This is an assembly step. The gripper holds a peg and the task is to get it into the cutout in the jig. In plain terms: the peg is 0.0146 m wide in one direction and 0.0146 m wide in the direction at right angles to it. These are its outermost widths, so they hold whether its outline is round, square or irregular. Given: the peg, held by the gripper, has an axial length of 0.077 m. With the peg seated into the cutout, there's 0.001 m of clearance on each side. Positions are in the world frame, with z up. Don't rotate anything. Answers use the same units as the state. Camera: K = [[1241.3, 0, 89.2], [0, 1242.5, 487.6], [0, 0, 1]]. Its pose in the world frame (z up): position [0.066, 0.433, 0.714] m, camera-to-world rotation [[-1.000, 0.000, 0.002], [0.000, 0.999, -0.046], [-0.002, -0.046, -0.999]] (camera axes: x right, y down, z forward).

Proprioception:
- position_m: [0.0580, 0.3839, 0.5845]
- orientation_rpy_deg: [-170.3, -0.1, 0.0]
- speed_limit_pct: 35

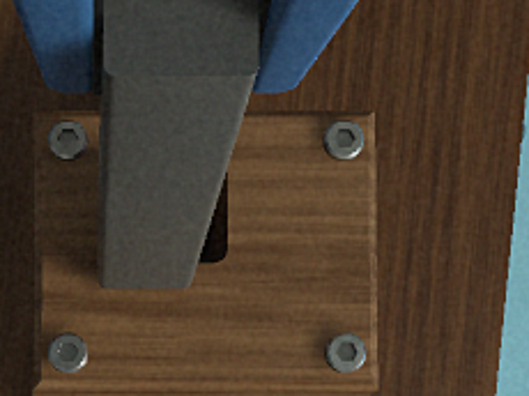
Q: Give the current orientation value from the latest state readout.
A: [-170.3, -0.1, 0.0]
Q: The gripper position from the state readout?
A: [0.0580, 0.3839, 0.5845]
